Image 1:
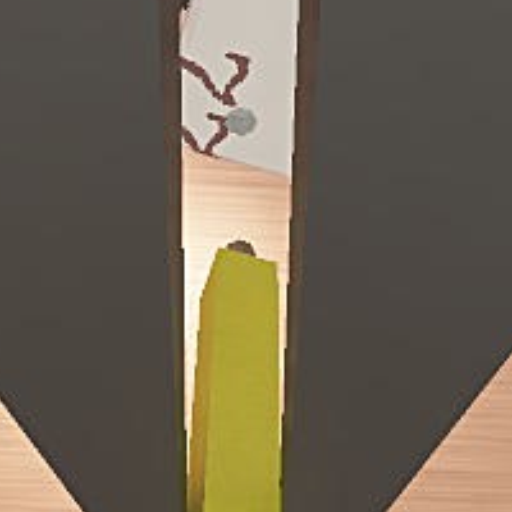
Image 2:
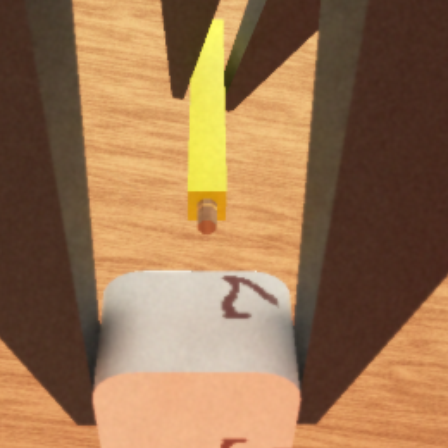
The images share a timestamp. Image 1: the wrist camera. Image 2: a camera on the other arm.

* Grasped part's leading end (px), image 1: [239, 252]
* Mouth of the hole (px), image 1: [240, 122]
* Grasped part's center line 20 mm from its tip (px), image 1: [235, 368]
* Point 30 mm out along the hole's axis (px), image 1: [239, 253]
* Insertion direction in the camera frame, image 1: [0.03, -0.66, 0.75]
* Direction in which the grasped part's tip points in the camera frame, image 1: [0.04, -0.66, 0.75]
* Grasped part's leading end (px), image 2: [207, 227]
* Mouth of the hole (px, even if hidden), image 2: [209, 373]
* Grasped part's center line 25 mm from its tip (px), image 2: [207, 134]
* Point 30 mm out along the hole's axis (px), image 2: [207, 226]
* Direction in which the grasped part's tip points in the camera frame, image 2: [0.00, 0.77, -0.64]
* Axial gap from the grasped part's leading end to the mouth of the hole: 29.7 mm
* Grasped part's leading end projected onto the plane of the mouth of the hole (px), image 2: [208, 373]
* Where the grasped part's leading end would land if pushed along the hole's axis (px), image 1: [241, 122]
